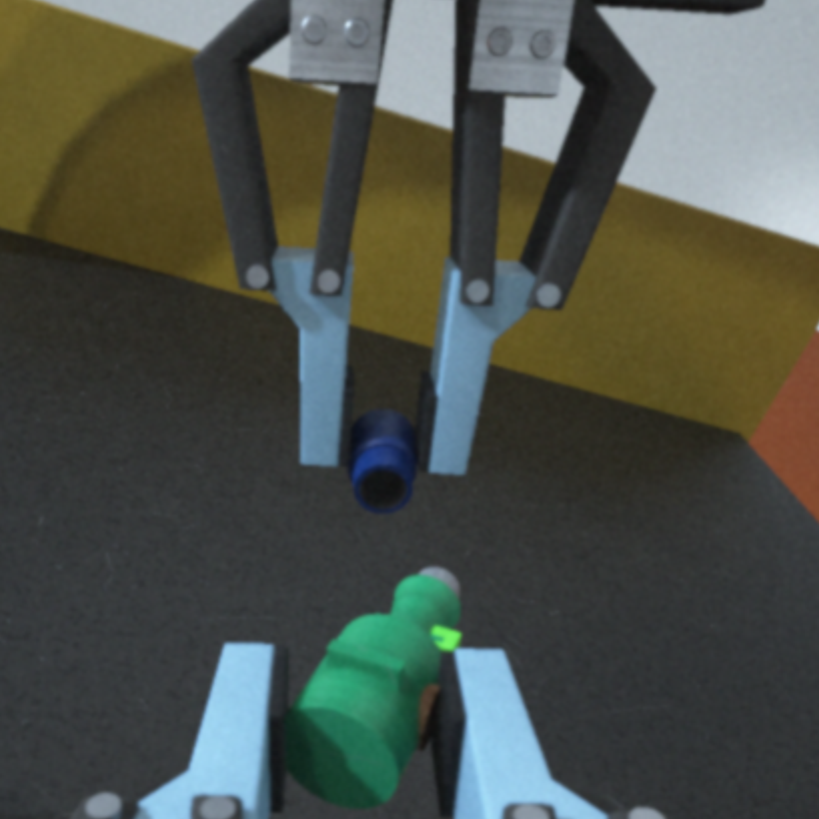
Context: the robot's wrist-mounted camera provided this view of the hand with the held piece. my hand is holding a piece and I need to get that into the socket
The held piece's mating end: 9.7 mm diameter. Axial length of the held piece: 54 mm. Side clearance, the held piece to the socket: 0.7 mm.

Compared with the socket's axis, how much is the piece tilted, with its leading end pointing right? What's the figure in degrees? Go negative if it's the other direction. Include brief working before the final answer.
Leading end at x=438, y=586
50 mm back along its center line: x=344, y=743
If it were straight, that would be at x=456, y=778
The difference has a component of 109.9 px left
At about 6.08 px/mm, that's 109.9 / 6.08 = 18.1 mm
Its back end leans asin(18.1 / 50) = 21° that way, so its leading end points right
Final answer: 21

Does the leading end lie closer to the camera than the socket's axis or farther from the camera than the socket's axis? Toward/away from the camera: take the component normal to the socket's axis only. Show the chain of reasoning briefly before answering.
Leading end at x=438, y=586, socket at x=383, y=489
Gap along the axis ≈ 30.7 mm
Pushed straight in, it lands at x=429, y=503
Its miss has a component of 16.8 px farther from the camera
Scale that way ≈ 3.61 px/mm
Offset = 16.8 / 3.61 = 4.7 mm
Final answer: Farther

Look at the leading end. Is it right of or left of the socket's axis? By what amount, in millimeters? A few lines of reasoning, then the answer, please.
Leading end at x=438, y=586, socket at x=383, y=489
Gap along the axis ≈ 30.7 mm
Pushed straight in, it lands at x=429, y=503
Its miss has a component of 45.8 px right
Scale that way ≈ 4.35 px/mm
Offset = 45.8 / 4.35 = 10.5 mm
Final answer: 10.5 mm right

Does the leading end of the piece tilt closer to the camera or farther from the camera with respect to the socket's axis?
Farther

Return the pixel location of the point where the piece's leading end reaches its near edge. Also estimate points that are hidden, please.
x=438, y=567

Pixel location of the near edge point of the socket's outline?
x=381, y=469

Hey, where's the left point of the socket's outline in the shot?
x=359, y=491

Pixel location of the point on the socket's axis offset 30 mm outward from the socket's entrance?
x=385, y=570

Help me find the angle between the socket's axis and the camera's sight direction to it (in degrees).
33
